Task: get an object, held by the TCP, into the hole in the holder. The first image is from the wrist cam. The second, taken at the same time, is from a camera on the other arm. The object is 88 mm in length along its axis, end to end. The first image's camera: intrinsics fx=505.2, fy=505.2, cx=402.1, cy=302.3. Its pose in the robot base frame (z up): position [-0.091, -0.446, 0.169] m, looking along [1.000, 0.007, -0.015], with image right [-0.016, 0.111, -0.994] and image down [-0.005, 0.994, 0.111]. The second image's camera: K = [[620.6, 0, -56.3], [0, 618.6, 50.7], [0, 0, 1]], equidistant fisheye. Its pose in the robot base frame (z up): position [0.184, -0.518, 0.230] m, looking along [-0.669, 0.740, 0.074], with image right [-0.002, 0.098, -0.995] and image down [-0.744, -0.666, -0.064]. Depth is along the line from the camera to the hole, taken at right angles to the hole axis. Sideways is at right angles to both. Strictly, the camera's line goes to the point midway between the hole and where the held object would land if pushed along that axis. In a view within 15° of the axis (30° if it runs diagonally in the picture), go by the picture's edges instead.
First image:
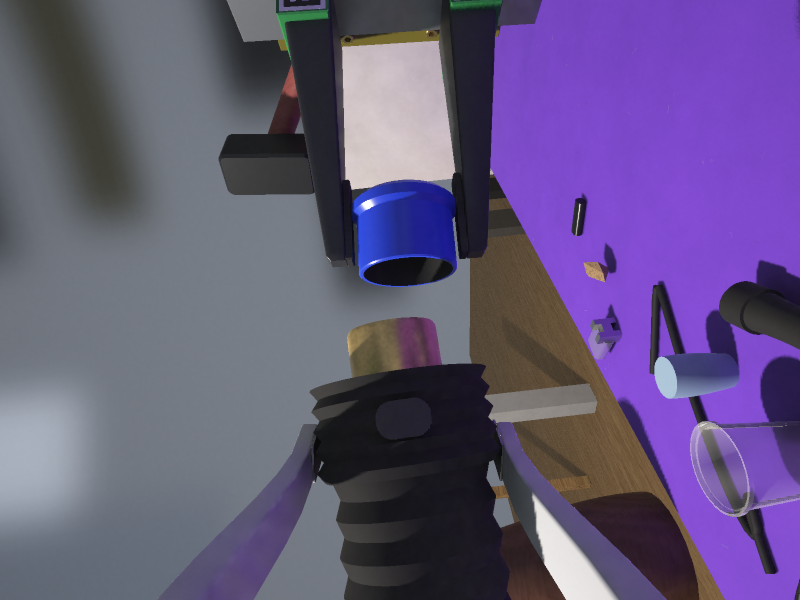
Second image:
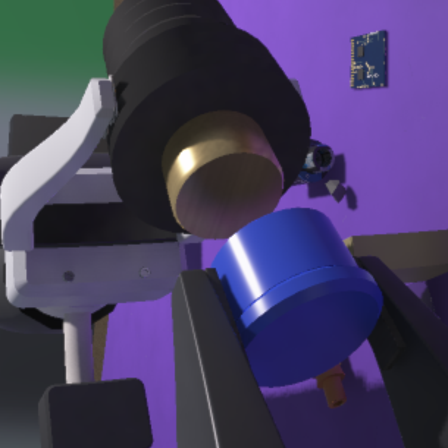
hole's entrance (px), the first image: (408, 272)
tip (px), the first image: (390, 328)
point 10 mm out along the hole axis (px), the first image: (410, 303)
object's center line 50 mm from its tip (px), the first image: (414, 494)
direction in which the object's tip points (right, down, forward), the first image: [-0.14, -0.96, 0.25]
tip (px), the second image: (230, 198)
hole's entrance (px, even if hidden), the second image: (272, 259)
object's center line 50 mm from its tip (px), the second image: (188, 91)
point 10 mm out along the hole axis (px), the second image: (258, 229)
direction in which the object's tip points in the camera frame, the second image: [-0.13, 0.45, -0.88]
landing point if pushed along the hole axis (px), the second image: (253, 247)
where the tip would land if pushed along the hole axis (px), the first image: (387, 278)
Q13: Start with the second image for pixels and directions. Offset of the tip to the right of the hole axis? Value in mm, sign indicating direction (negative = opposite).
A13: -2.9
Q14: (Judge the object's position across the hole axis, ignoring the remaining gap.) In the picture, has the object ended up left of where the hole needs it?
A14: Yes
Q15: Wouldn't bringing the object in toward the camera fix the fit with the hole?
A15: No
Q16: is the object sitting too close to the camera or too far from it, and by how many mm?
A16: too close to the camera, 7.4 mm
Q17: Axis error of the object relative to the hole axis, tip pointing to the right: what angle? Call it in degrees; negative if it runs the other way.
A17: -4
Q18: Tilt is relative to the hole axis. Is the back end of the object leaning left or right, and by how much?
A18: Right, 4°
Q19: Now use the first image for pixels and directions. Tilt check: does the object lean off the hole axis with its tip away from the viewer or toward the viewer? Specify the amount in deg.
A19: 0 degrees
